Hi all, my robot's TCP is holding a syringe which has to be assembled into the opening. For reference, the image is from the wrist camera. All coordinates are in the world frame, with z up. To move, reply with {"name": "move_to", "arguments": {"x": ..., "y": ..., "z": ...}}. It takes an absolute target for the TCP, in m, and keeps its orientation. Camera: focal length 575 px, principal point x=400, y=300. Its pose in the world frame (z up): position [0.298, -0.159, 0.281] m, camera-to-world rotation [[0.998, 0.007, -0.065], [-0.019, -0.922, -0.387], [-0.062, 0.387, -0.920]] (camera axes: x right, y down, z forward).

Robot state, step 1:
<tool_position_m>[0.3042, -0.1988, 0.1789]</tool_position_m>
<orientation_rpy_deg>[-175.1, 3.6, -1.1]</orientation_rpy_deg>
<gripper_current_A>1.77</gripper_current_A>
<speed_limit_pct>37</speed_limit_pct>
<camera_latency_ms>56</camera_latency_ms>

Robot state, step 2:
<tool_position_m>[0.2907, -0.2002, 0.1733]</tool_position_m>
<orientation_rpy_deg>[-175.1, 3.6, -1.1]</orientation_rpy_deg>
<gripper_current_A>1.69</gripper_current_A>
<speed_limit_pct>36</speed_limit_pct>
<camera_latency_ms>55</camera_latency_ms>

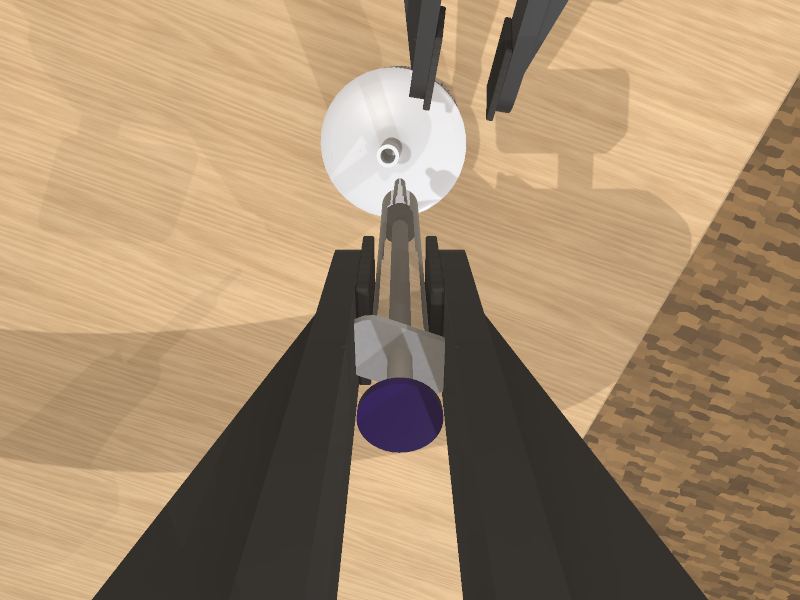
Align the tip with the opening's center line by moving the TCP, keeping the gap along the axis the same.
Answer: {"name": "move_to", "arguments": {"x": 0.2846, "y": -0.1962, "z": 0.1733}}

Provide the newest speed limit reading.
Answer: 36%

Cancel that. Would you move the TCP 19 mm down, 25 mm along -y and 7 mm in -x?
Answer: {"name": "move_to", "arguments": {"x": 0.2837, "y": -0.2252, "z": 0.1543}}

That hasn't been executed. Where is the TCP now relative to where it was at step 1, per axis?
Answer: [-0.0135, -0.0014, -0.0056]
